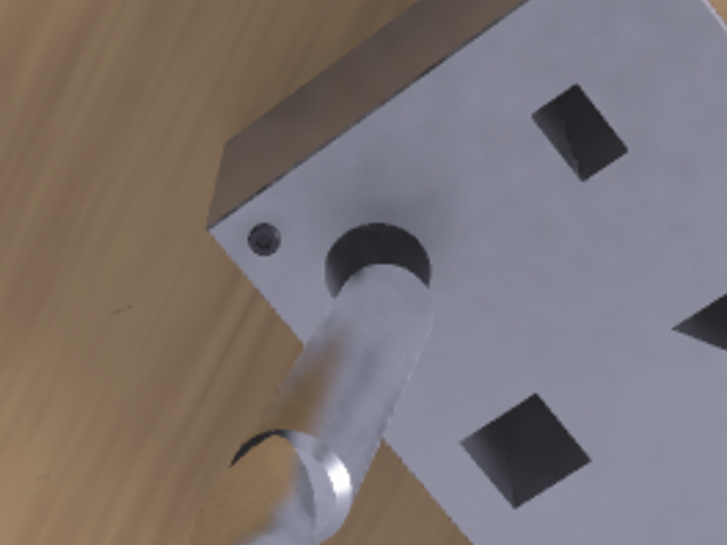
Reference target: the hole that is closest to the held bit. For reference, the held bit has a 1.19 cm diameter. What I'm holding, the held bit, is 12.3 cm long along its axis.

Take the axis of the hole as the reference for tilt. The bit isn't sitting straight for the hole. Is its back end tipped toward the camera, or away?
Toward
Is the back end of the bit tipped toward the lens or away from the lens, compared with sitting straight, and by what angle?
Toward the lens, 6°
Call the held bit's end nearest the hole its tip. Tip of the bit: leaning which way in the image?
Right
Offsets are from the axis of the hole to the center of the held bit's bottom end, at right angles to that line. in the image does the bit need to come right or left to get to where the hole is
left
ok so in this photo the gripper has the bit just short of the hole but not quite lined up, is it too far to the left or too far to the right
too far to the right
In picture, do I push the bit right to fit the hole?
No
